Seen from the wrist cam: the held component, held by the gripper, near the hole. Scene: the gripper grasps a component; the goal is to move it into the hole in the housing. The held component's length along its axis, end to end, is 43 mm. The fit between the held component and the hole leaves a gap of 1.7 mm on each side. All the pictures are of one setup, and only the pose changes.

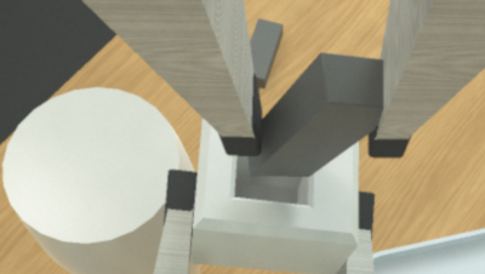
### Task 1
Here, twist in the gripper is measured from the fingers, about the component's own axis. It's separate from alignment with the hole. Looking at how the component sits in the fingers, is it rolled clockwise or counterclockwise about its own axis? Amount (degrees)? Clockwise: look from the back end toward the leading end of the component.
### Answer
Counterclockwise, 9°

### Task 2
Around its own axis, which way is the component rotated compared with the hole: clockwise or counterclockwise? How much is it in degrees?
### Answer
Counterclockwise, 12°
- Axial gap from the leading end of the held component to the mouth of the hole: 7 mm

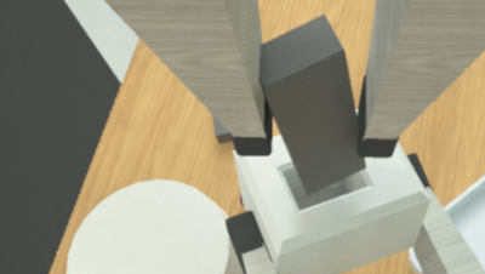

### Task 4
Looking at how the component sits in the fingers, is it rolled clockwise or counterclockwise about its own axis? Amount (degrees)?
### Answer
Counterclockwise, 24°

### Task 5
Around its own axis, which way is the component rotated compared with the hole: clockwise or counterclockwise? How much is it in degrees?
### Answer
0°
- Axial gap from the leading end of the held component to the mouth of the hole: 7 mm

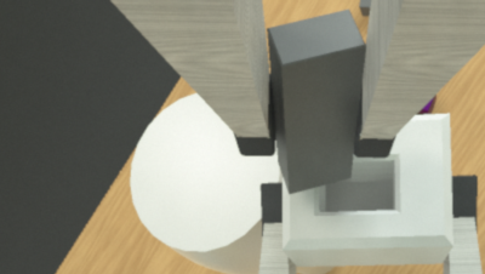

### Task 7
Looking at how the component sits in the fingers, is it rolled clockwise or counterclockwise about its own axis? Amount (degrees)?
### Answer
Counterclockwise, 18°

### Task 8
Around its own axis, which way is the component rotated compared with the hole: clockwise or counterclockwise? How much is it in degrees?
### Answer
Counterclockwise, 18°
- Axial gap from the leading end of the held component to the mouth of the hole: 3 mm
